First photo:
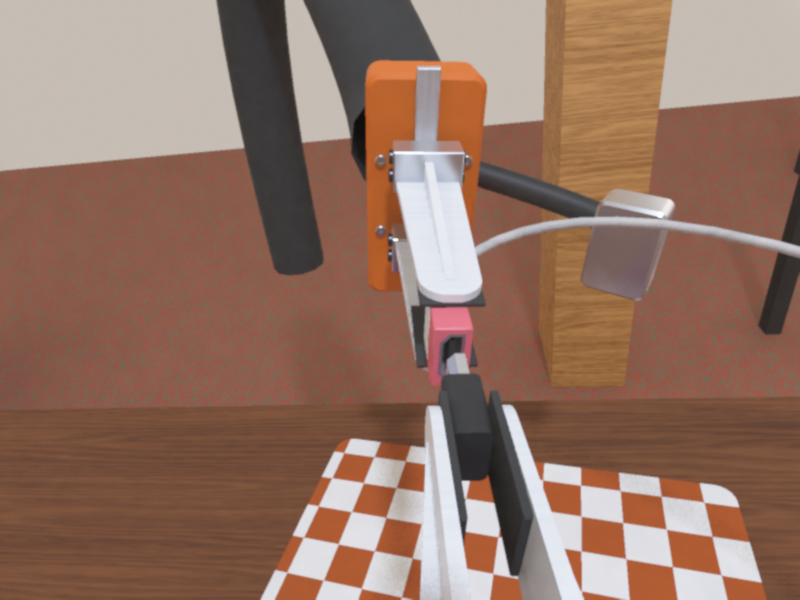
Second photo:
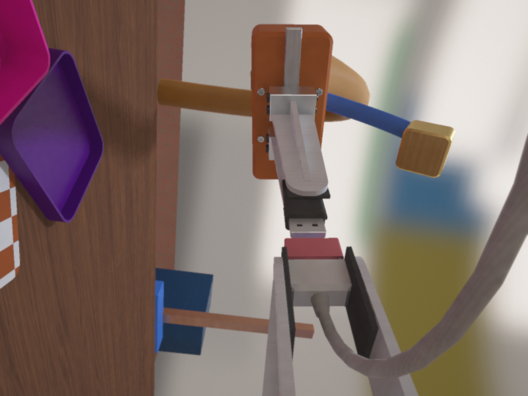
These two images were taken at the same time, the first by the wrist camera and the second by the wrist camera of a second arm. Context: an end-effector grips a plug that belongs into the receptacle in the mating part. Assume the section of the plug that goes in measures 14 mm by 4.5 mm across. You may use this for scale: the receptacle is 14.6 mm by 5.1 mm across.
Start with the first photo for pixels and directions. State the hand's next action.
It's lined up and straight, so guide it straight in.
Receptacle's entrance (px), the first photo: (451, 358)
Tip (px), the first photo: (454, 373)
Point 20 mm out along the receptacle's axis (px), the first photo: (461, 410)
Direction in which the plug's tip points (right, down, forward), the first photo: [-0.04, -0.54, 0.84]
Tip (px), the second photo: (308, 236)
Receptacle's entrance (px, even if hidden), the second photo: (310, 247)
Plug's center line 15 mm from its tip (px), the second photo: (303, 213)
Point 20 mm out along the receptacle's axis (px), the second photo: (304, 215)
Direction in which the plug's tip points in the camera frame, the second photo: [0.02, 0.57, -0.82]
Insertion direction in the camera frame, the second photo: [0.02, 0.57, -0.82]
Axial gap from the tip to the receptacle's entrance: 6.5 mm
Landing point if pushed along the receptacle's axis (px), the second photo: (310, 247)
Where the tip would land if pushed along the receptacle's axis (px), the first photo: (451, 358)
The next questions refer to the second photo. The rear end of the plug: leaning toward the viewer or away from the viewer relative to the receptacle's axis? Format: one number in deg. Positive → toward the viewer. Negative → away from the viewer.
0
